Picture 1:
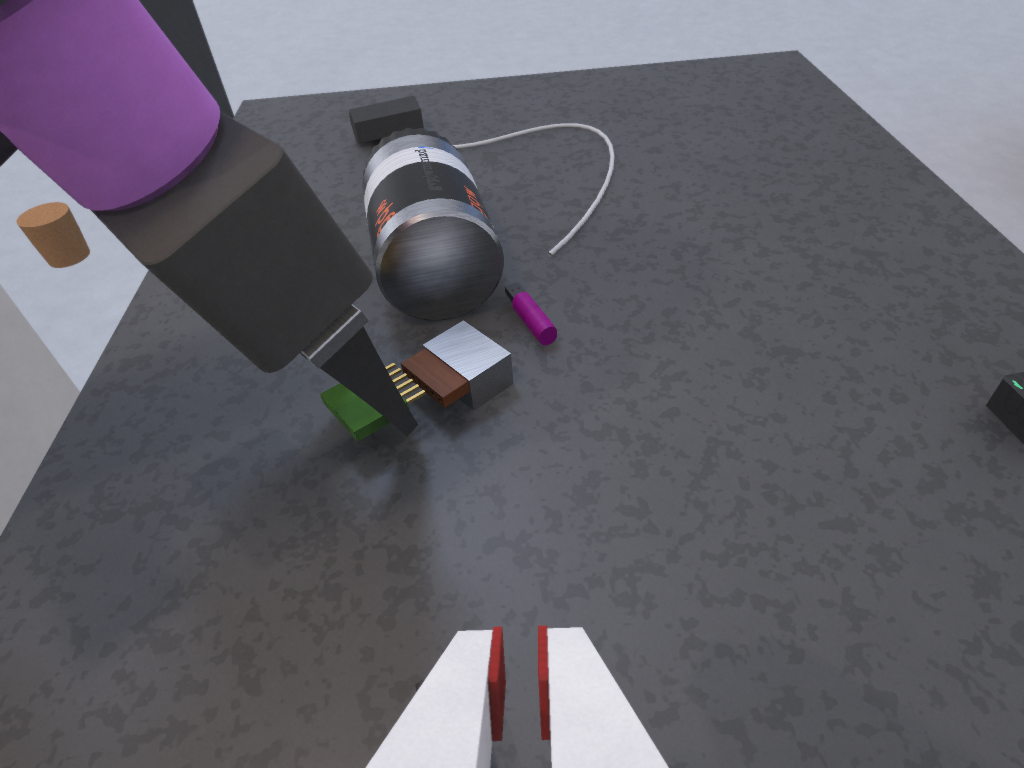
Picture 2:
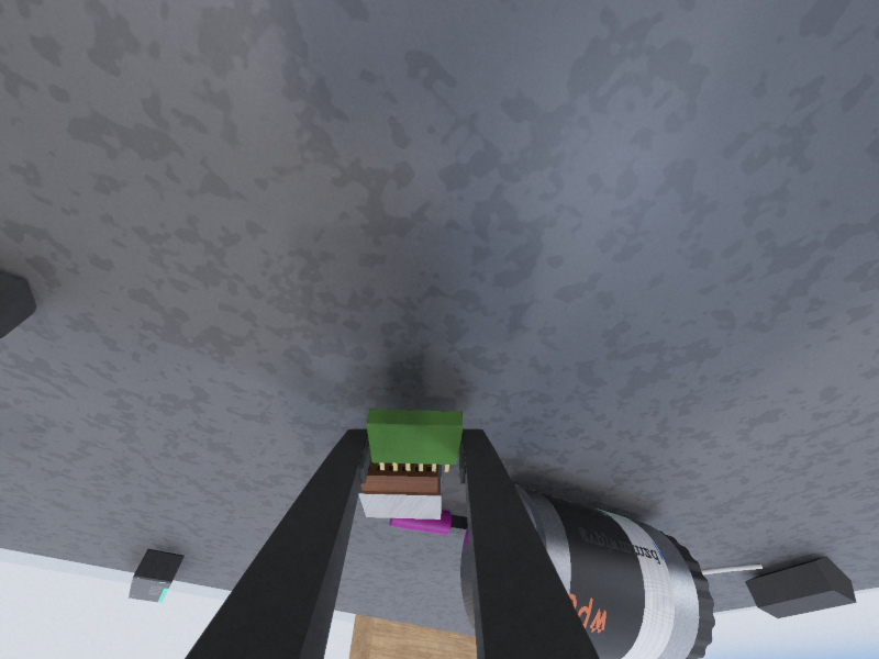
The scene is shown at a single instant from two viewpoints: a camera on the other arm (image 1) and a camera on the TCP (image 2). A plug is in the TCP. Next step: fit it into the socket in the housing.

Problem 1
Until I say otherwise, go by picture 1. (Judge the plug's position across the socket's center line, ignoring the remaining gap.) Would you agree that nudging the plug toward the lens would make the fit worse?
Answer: No
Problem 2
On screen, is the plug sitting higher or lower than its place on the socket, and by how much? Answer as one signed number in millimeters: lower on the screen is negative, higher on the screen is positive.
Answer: +5.9 mm
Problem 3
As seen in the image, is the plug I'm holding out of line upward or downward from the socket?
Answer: upward
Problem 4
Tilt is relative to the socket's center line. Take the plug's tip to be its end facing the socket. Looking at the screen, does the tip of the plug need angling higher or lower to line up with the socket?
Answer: Higher
